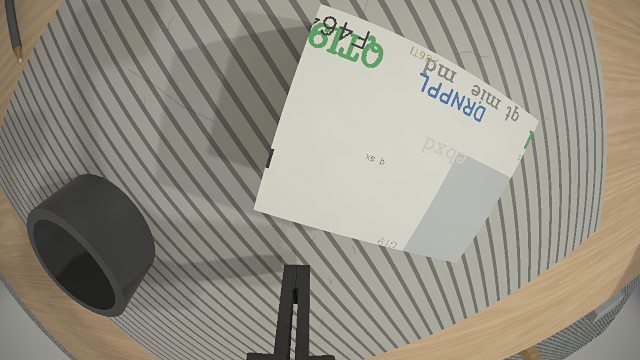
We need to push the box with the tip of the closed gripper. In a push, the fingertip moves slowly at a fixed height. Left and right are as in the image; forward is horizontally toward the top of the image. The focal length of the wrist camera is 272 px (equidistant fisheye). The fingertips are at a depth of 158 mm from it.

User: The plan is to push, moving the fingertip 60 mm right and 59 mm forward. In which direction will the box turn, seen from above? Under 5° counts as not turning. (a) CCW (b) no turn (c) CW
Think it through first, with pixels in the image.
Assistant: The push goes from [297, 272] to [411, 184].
In the image, it goes mostly right.
The center of mass is at [393, 140]. Projected to the push's height, it's at [386, 132].
The push's line passes below the center of mass.
Pushing right, below the center of mass, turns it counterclockwise.
Answer: a

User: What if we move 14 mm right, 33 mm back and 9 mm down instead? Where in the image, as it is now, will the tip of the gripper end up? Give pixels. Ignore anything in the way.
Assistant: [320, 295]

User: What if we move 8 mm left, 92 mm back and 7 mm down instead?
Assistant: [294, 340]

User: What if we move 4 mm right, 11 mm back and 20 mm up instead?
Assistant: [304, 309]

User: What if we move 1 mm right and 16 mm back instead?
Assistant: [300, 289]

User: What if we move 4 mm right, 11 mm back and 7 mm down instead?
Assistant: [304, 276]
